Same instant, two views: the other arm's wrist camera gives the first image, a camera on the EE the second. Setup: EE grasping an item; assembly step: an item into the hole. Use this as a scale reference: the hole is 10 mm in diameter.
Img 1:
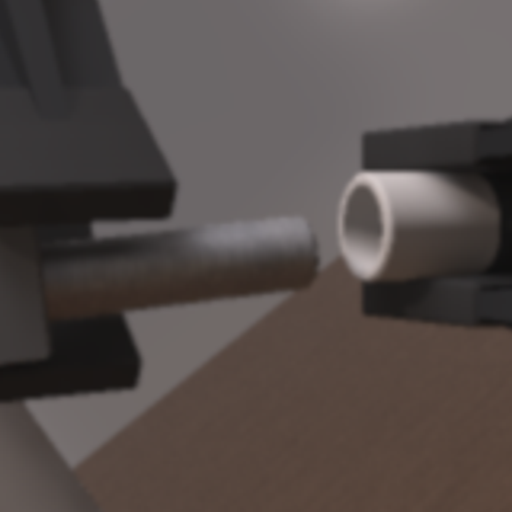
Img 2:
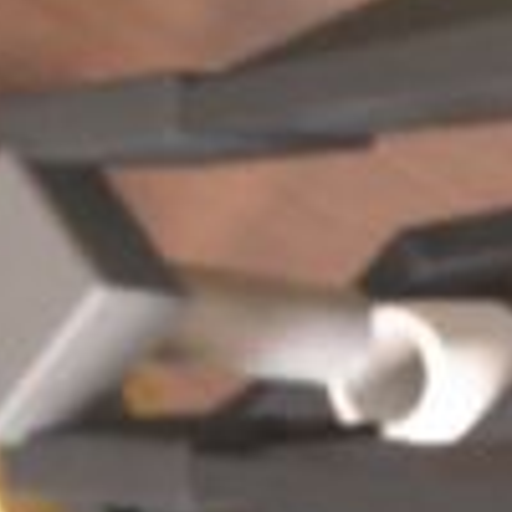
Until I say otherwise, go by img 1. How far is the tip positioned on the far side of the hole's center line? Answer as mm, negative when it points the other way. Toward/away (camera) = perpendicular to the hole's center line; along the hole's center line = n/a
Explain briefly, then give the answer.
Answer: Img 1: tip at [308, 252], hole at [362, 227]
Img 2: tip at [342, 335], hole at [382, 373]
Let g be the gap along the axis, d the offset away from img 1's camera, and s the offset downward in img 1
s ≈ 2.6 mm
In img 1 it looks 6.2 mm out along the axis: 0.88 g + 0.47 d - 0.01 s = 6.2
In img 2 it looks 3.0 mm out along the axis: 0.62 g - 0.66 d + 0.44 s = 3.0
Solving: g = 5.7 mm, d = 2.6 mm
Answer: +2.6
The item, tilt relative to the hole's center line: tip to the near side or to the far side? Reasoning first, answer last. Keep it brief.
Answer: If it were straight, the item would be seen about 65° from end-on
It's seen about 71° from end-on
Its tail end leans 71 - 65 = 6° to the far side, so its tip points to the near side
Answer: Near side
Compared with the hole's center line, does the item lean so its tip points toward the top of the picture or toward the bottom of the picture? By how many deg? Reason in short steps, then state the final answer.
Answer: Tip at [308, 252]
30 mm back along its center line: [48, 282]
If it were straight, that would be at [51, 262]
The difference has a component of 20.0 px toward the bottom of the picture
At about 9.34 px/mm, that's 20.0 / 9.34 = 2.1 mm
Its tail end leans asin(2.1 / 30) = 4° that way, so its tip points toward the top of the picture
Answer: Up, 4°
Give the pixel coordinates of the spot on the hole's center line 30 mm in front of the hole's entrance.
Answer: [109, 235]
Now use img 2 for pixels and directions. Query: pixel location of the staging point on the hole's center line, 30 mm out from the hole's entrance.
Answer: [142, 389]
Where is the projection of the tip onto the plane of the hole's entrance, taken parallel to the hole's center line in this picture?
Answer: [384, 333]
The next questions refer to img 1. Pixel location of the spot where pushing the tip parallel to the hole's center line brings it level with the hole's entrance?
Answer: [353, 250]
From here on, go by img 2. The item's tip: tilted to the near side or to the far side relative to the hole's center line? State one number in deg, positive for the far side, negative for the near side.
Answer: +2
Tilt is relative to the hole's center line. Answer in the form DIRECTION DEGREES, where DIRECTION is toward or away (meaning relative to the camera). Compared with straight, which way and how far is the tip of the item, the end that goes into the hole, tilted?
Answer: away 2
